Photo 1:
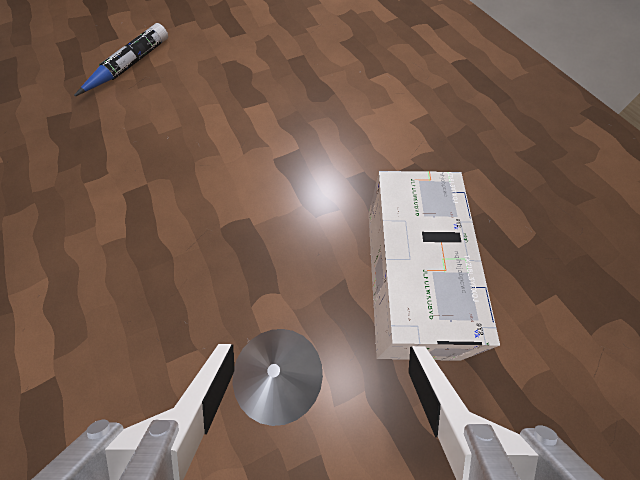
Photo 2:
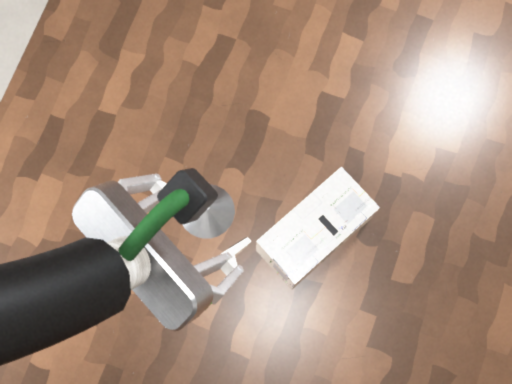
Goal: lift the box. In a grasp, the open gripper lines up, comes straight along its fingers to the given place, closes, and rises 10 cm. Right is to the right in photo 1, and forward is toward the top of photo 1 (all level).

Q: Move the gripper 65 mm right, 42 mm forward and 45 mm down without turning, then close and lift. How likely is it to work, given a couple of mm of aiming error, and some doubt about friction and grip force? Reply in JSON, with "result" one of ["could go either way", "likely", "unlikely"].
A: {"result": "likely"}

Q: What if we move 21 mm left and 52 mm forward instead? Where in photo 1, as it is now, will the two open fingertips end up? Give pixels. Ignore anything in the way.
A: (202, 236) and (348, 237)

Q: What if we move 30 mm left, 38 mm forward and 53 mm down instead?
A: (211, 301) and (327, 302)

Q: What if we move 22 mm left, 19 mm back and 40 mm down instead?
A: (202, 414) and (346, 416)

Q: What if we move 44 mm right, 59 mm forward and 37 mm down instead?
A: (340, 256) and (459, 257)
